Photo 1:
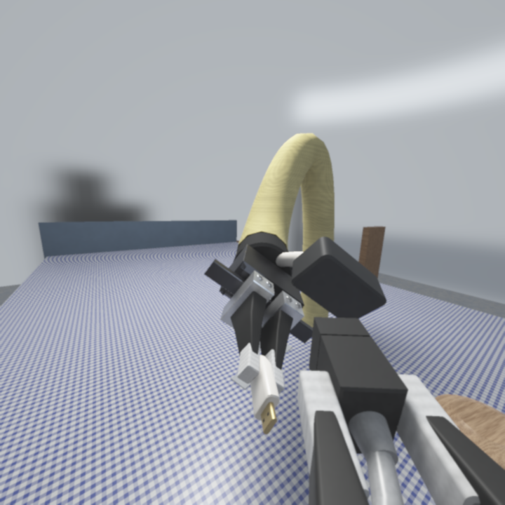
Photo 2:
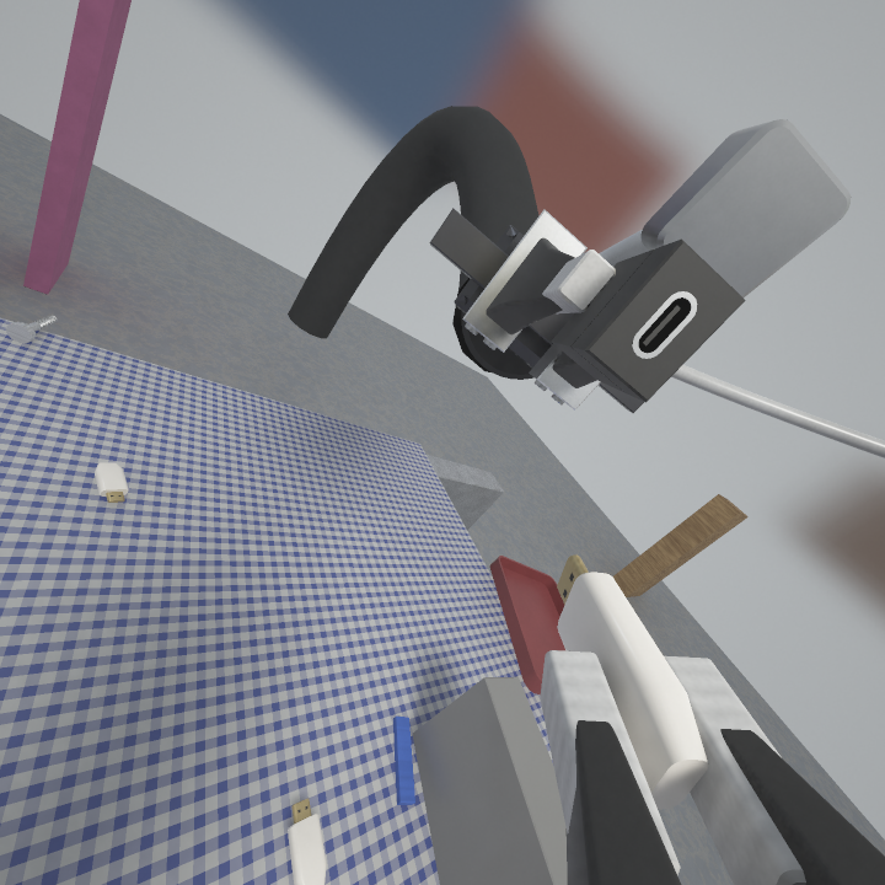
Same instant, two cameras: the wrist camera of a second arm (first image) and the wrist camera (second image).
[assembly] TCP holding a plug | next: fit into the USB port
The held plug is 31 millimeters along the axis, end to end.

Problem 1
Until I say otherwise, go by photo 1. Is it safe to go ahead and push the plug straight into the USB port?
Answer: Not yet. Tilt the plug's back end 9° right, pivoting on its tip. Roll it 27° clockwise, as seen from its back end. Shift the plug 25 mm right and 35 mm toward the camera. Then guide it straight in.
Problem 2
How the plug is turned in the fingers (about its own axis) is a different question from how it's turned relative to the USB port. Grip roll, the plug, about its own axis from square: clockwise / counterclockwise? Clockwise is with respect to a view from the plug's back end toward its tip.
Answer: Clockwise
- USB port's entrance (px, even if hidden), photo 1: (332, 342)
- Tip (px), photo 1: (270, 427)
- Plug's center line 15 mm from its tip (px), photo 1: (263, 391)
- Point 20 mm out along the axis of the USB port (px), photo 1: (316, 307)
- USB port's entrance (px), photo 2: (664, 326)
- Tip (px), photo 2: (568, 572)
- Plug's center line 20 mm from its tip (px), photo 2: (623, 681)
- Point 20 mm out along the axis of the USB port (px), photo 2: (768, 329)
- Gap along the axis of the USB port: 1 mm
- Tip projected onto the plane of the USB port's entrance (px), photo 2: (567, 570)
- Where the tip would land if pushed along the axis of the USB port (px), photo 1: (270, 428)
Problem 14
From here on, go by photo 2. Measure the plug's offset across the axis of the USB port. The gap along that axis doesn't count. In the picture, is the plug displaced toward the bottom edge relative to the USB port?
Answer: Yes
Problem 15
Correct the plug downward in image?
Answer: No
